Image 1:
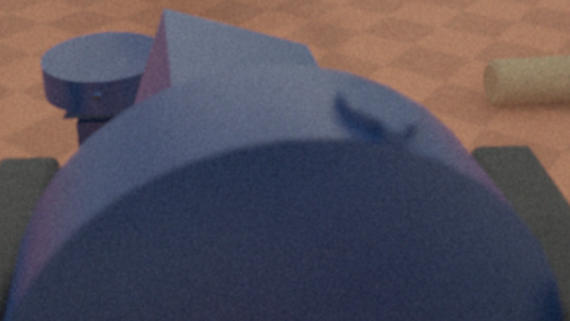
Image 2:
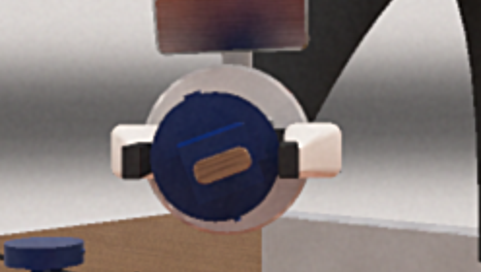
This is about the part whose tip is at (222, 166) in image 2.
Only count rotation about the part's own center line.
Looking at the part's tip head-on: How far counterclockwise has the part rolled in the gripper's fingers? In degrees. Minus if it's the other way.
19

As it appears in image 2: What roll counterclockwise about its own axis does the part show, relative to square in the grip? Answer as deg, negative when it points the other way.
19

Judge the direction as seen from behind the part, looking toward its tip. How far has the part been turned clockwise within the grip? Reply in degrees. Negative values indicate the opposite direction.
19
